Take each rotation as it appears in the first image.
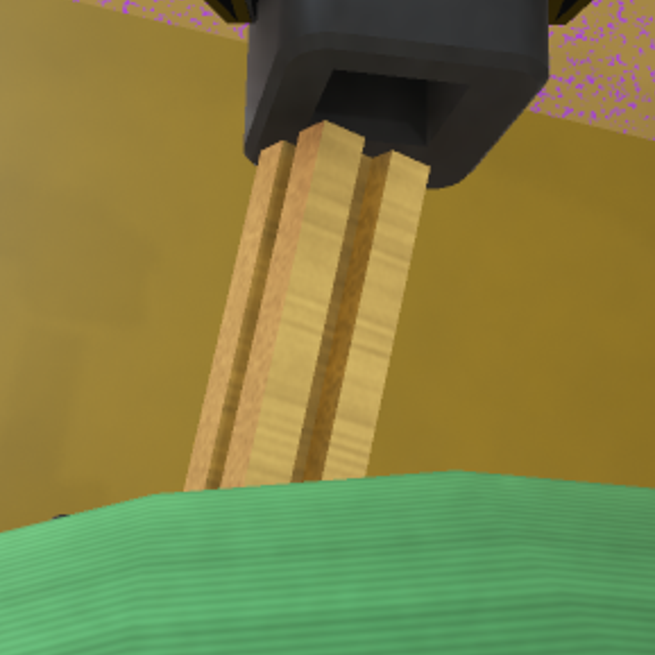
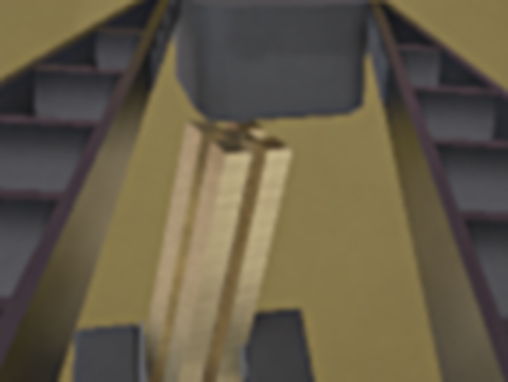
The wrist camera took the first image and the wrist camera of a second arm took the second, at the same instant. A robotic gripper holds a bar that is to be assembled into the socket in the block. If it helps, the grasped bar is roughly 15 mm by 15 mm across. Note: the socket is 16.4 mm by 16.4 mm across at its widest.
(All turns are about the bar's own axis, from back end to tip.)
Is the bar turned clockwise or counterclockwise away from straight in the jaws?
Clockwise
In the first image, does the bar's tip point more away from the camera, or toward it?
Away
